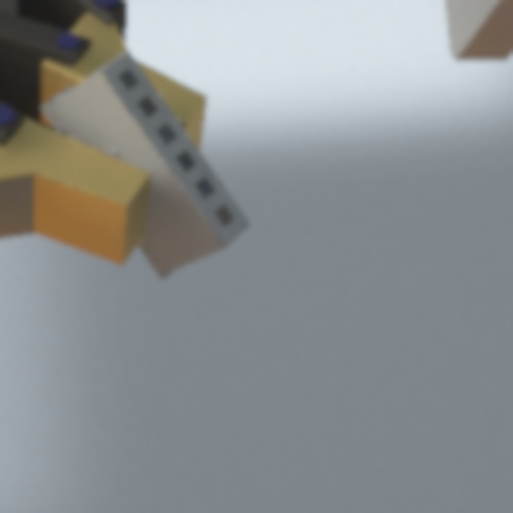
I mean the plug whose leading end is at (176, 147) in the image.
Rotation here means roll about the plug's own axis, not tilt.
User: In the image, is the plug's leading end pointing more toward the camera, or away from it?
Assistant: Toward

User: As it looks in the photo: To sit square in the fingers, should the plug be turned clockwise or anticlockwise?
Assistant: Anticlockwise

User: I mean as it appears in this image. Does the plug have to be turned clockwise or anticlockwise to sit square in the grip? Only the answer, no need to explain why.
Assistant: Anticlockwise

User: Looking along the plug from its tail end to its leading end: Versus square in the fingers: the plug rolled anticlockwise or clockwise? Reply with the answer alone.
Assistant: Anticlockwise
